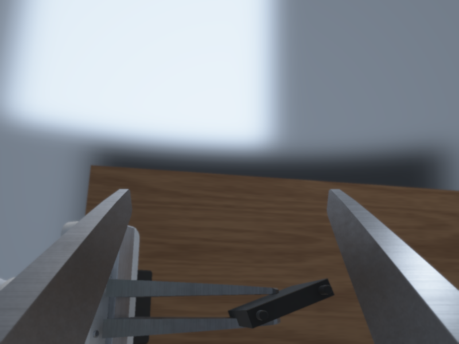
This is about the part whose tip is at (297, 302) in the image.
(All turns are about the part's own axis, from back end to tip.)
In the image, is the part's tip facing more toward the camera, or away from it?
Toward
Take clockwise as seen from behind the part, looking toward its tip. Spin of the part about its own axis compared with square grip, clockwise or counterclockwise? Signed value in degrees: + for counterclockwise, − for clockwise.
-19
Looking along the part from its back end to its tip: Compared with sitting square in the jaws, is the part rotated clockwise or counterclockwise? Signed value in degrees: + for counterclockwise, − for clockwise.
-19
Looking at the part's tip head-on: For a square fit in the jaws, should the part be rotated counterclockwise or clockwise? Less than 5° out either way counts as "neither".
Clockwise
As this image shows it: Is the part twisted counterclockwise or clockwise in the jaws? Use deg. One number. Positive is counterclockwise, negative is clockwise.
19
